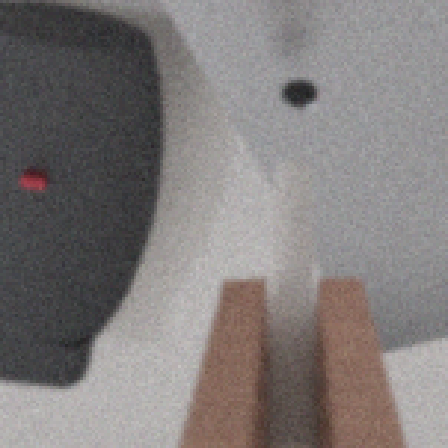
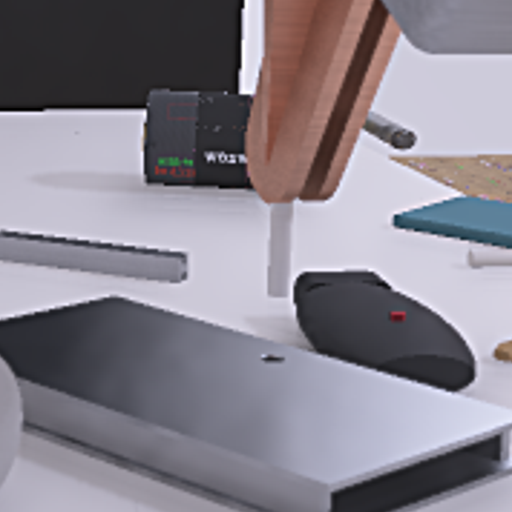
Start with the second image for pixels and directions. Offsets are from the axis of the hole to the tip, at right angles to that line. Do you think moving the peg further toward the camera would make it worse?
No

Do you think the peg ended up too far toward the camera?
No

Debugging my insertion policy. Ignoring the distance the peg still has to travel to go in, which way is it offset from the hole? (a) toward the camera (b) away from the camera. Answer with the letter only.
b
